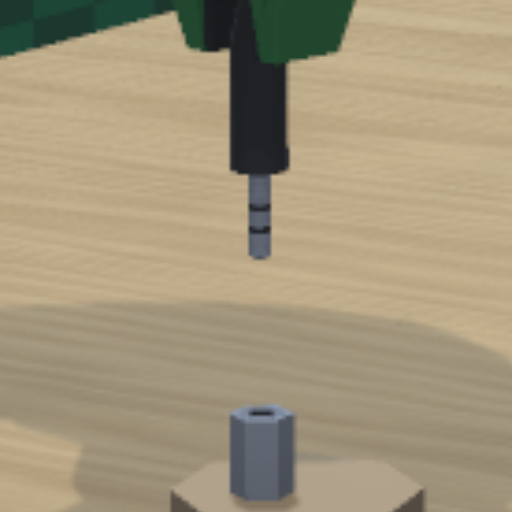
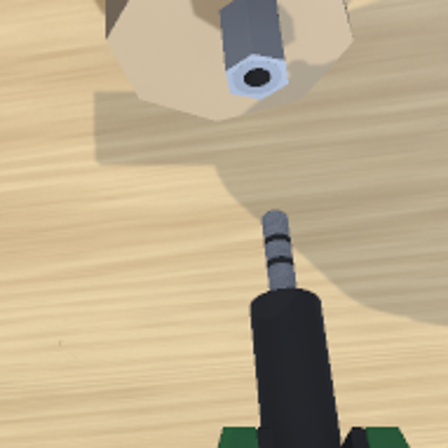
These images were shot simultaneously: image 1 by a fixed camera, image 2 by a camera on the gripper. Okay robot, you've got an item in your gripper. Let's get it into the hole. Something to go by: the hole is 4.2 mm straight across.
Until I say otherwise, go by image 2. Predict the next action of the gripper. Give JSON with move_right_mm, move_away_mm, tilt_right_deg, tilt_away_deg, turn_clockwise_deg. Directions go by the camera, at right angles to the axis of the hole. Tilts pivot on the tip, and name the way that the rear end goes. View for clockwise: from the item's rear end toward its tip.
{"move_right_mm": 0.0, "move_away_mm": 0.0, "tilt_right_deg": 0, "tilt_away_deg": 0, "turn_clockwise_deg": 0}
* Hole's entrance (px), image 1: (261, 413)
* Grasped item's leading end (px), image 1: (260, 257)
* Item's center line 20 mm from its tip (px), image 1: (259, 130)
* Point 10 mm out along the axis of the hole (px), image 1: (261, 351)
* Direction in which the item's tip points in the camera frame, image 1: [0.02, 0.94, 0.33]
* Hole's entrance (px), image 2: (257, 77)
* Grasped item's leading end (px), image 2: (274, 214)
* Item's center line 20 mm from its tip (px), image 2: (290, 348)
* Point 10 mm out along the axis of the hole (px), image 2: (263, 128)
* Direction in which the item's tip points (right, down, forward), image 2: [0.00, -0.83, 0.56]
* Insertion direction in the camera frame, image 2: [0.00, -0.83, 0.56]
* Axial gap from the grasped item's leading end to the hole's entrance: 25.2 mm
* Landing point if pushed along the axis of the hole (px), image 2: (257, 77)
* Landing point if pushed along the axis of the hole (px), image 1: (261, 413)
